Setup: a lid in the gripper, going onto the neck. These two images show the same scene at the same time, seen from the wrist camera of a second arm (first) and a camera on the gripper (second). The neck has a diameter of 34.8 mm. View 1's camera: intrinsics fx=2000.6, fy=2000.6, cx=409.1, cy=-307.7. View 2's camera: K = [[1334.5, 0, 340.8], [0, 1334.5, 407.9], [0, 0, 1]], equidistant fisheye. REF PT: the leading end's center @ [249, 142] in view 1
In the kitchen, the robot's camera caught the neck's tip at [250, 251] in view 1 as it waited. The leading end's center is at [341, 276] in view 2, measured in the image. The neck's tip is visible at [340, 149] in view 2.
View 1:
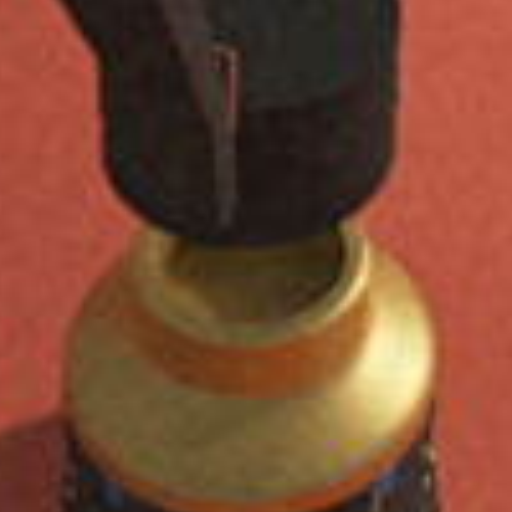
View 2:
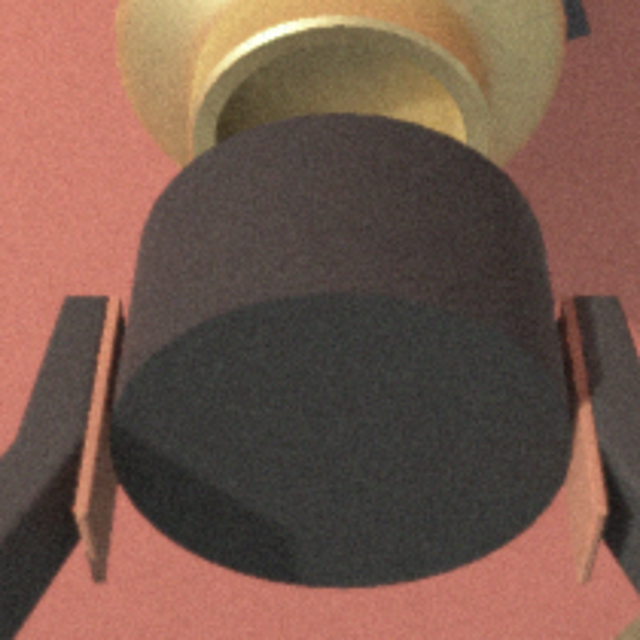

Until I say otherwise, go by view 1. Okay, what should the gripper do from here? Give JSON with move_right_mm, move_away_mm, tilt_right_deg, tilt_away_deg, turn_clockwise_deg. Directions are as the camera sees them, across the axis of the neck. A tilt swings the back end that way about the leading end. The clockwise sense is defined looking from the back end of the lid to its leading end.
{"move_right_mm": 0.1, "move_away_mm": 0.1, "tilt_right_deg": 0, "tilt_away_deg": 0, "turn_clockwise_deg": 0}
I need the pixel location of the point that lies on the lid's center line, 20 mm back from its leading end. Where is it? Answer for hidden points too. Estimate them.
[248, 30]
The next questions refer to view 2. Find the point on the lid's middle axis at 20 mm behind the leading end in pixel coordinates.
[341, 427]
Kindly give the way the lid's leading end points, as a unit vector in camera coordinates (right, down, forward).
[0.00, -0.75, 0.66]
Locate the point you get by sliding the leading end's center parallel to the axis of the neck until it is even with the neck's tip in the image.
[341, 149]
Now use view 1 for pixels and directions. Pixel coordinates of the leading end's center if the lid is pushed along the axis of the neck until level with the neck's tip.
[249, 252]
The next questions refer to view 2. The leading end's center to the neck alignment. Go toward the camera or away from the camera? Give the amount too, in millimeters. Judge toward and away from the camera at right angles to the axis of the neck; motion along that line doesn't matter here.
toward, 0.1 mm
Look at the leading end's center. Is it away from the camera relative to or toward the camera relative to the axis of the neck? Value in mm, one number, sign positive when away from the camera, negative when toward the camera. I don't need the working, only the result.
0.1
